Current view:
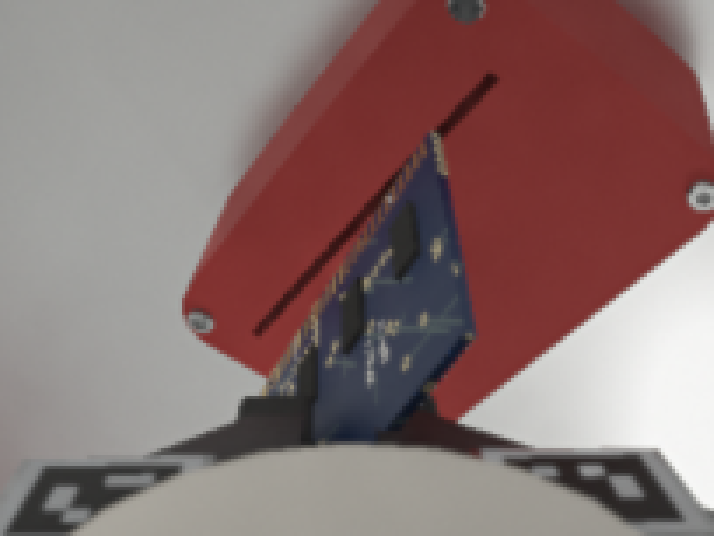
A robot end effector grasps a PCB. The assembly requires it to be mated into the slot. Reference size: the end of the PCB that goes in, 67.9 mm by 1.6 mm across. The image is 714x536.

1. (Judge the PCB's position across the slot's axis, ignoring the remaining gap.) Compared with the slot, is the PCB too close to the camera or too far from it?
Too far
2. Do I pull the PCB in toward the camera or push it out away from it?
Pull it in toward the camera, 6.2 mm.
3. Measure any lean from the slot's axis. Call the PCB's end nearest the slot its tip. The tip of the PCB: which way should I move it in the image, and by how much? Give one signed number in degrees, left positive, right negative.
-11°
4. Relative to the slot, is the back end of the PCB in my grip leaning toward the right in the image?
Yes
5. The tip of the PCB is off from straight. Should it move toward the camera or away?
toward
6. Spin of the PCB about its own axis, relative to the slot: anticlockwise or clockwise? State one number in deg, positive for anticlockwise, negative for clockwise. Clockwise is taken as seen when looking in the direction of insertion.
7
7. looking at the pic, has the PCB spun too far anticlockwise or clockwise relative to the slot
anticlockwise
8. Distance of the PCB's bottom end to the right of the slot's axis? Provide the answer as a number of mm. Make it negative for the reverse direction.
-2.1
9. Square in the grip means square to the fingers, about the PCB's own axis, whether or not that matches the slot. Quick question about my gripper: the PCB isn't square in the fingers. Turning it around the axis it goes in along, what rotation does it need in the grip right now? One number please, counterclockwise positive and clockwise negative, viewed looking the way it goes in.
27°
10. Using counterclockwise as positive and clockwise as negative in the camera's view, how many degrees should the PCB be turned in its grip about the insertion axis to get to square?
+27°
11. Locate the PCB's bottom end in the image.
(321, 303)
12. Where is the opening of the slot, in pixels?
(359, 220)
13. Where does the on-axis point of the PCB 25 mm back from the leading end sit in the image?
(323, 428)
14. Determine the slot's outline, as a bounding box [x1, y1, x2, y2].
[253, 75, 496, 335]
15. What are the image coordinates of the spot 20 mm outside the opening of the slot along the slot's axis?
(336, 303)
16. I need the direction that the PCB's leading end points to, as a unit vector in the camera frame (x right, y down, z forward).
[-0.01, -0.78, 0.62]
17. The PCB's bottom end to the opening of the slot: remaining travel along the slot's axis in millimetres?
14.4 mm
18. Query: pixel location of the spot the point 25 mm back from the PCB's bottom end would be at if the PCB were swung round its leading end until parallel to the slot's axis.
(286, 426)
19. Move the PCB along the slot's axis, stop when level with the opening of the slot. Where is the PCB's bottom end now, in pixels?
(338, 245)
